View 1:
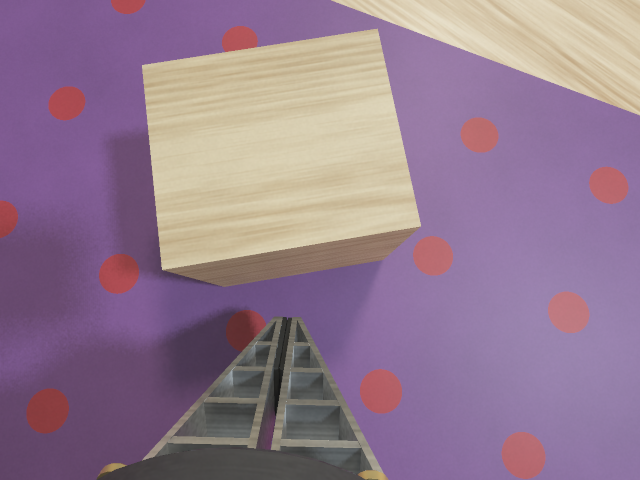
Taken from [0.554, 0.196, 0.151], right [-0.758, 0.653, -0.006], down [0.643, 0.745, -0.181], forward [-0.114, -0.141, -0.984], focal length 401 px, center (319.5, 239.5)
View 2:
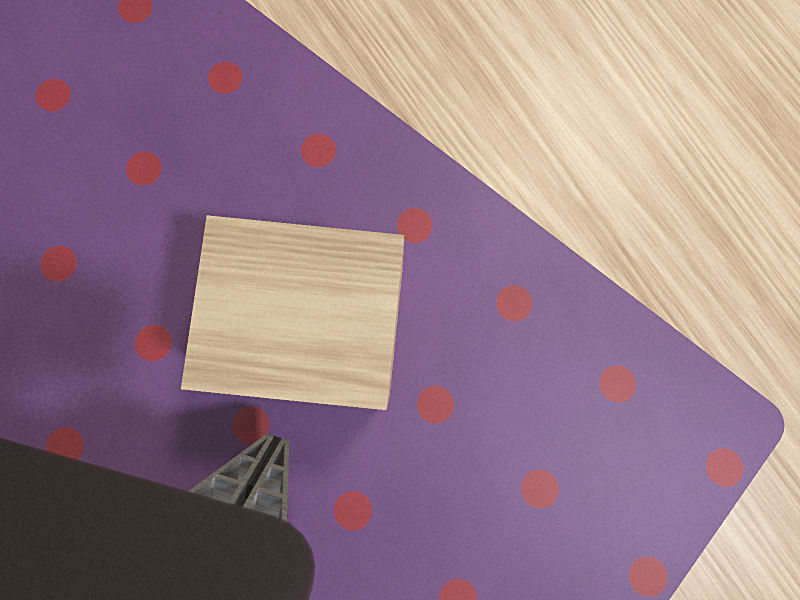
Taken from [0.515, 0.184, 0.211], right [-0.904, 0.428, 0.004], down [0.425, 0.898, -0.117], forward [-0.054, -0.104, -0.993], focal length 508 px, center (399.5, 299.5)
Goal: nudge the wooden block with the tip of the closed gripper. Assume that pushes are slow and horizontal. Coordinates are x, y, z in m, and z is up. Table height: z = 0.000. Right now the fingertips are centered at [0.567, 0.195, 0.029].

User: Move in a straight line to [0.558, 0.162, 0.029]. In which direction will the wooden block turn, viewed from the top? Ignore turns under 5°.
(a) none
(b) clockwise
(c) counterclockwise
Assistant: b
